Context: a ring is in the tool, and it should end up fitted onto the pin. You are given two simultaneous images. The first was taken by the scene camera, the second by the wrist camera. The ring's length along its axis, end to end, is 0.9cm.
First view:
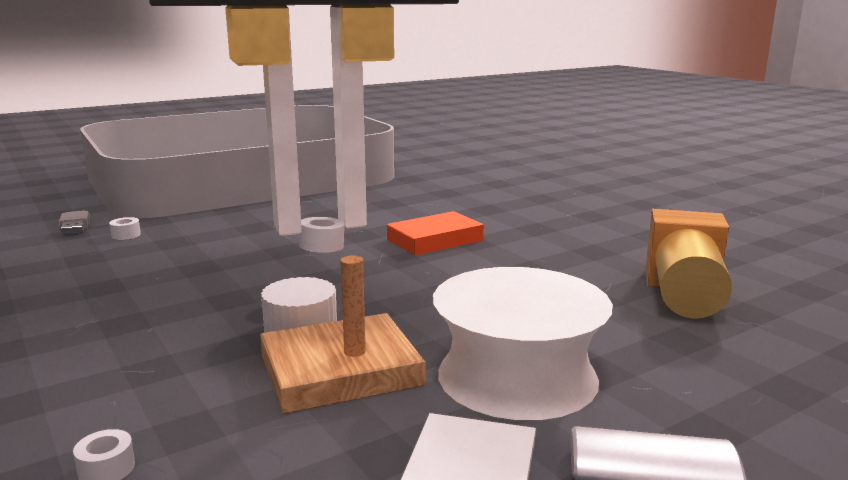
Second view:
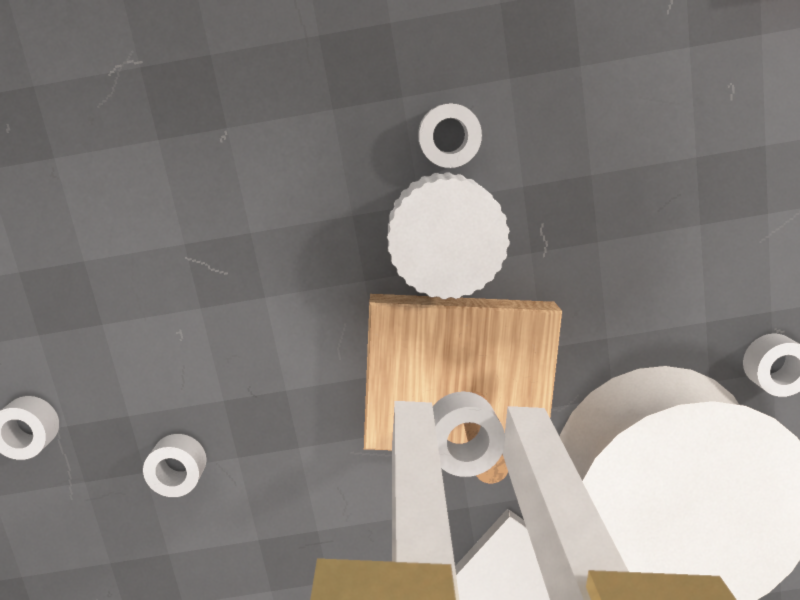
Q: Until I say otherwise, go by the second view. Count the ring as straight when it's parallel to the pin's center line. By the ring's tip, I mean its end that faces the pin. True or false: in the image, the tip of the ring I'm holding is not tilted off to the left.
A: False

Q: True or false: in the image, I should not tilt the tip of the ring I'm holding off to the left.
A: True
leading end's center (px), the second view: [460, 424]
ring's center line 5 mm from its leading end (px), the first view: [321, 233]
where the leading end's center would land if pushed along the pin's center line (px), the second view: [459, 420]
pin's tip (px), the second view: [491, 467]
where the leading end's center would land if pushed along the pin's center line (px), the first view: [321, 251]

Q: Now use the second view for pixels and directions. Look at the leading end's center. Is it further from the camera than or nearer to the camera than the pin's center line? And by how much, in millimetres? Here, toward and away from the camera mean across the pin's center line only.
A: nearer, 14 mm

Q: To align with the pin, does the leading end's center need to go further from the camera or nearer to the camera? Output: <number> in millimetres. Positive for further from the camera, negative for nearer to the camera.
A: 14
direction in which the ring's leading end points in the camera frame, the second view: [-0.10, -0.24, 0.96]
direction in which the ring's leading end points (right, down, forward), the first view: [-0.07, 0.95, 0.29]
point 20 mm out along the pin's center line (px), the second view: [504, 512]
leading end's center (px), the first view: [321, 246]
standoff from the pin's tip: 2 mm
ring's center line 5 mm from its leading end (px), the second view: [464, 433]
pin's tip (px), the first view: [351, 259]

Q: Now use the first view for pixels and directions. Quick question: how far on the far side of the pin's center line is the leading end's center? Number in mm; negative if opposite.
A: 10
